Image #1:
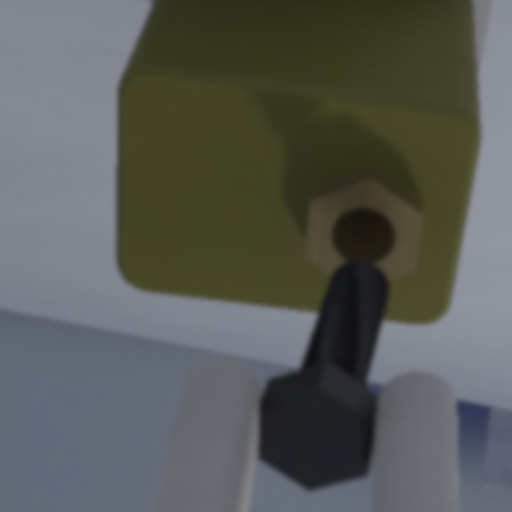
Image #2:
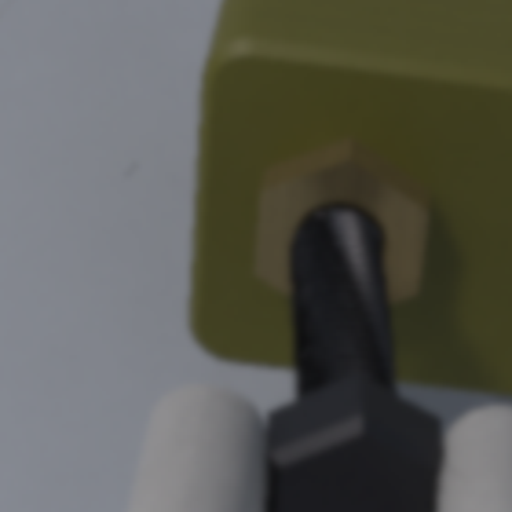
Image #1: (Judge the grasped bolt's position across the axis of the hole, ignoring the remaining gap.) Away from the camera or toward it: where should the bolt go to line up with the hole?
Toward it
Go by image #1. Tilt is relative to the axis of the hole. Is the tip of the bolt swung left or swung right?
It's swung right.
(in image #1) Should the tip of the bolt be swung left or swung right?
It should be swung left.
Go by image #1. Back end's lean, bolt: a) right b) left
b
